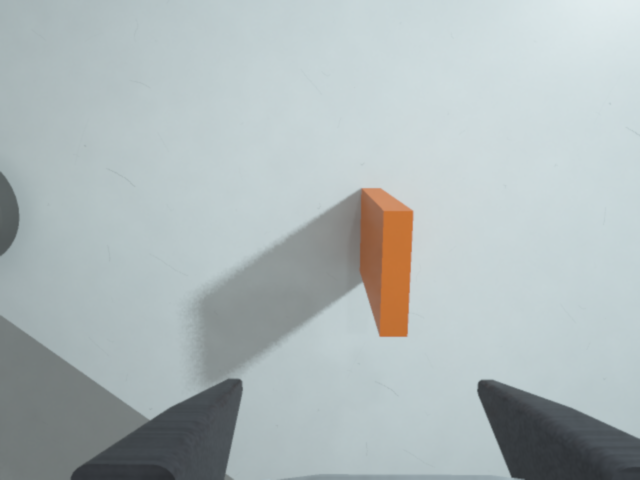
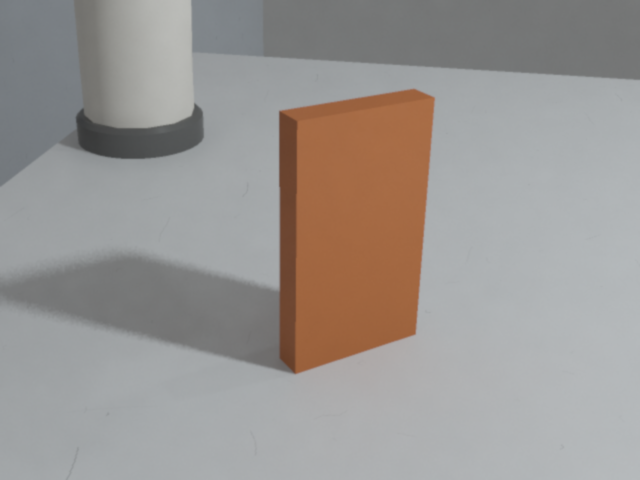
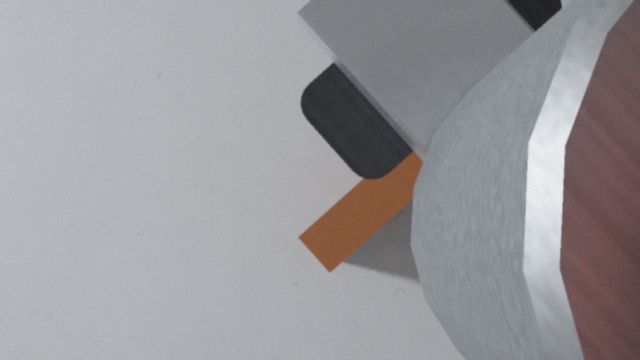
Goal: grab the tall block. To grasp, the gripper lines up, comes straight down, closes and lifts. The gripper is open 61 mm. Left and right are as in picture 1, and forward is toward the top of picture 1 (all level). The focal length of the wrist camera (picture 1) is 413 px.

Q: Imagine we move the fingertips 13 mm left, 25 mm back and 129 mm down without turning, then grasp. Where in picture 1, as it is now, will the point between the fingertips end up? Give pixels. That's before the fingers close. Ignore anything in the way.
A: (316, 299)

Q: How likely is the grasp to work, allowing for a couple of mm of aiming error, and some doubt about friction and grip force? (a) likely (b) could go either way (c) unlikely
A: c
